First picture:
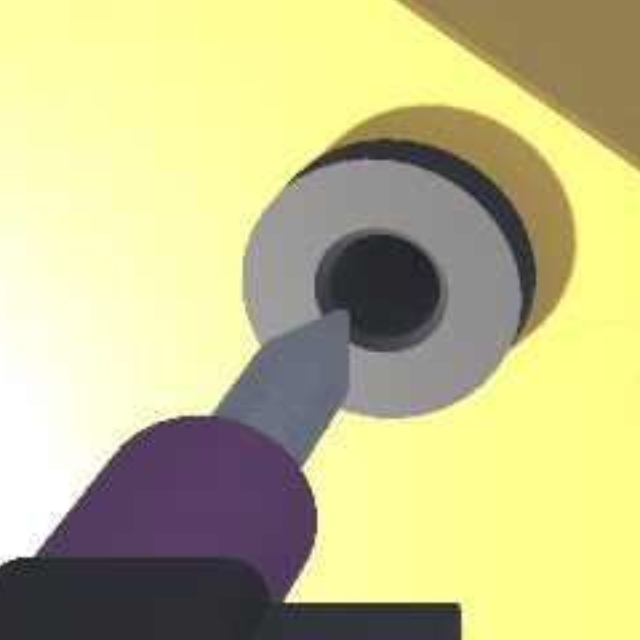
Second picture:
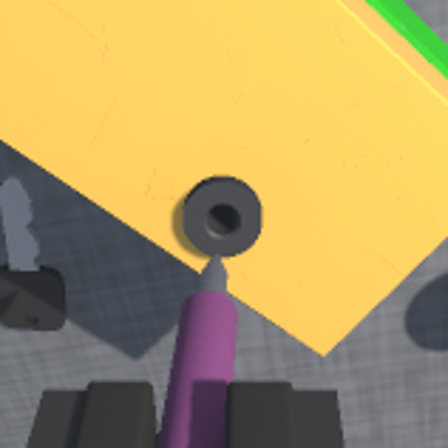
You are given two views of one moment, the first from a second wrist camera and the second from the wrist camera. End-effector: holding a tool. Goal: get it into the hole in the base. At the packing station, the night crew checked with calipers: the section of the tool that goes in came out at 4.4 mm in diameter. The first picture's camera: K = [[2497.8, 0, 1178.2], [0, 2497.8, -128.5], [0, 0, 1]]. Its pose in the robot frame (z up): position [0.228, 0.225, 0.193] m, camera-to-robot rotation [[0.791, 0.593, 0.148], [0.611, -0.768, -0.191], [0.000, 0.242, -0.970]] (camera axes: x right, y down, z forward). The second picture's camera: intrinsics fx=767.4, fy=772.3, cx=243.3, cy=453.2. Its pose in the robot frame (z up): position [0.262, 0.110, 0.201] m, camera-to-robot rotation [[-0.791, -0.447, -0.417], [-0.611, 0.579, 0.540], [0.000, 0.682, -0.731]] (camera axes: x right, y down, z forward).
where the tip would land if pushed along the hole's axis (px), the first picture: [393, 249]

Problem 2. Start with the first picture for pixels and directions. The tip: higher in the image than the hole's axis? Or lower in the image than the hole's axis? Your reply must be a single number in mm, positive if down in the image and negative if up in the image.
-2.2

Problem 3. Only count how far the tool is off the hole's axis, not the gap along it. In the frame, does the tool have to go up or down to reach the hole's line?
It has to go down in the frame.
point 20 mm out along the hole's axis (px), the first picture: [234, 482]
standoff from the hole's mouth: 7.9 mm
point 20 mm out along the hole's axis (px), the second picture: [219, 281]
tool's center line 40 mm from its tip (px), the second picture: [197, 406]
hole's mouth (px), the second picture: [222, 221]
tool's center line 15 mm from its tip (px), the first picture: [236, 471]
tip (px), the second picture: [216, 255]
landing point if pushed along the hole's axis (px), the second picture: [218, 233]

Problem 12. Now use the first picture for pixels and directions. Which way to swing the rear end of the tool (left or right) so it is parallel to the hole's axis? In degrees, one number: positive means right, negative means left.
-2
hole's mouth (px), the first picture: [381, 290]
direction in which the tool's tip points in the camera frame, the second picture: [0.04, -0.67, 0.74]

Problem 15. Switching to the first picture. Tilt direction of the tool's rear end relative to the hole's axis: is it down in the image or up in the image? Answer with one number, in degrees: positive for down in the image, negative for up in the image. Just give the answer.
+1

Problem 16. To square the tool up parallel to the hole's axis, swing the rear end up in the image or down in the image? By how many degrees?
up, 1°

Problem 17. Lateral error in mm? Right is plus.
0.8 mm
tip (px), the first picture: [342, 315]
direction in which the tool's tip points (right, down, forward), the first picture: [-0.04, -0.25, 0.97]

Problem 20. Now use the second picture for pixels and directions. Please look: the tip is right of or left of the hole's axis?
left

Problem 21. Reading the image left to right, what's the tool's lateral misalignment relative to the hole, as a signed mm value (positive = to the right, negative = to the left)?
-0.7 mm
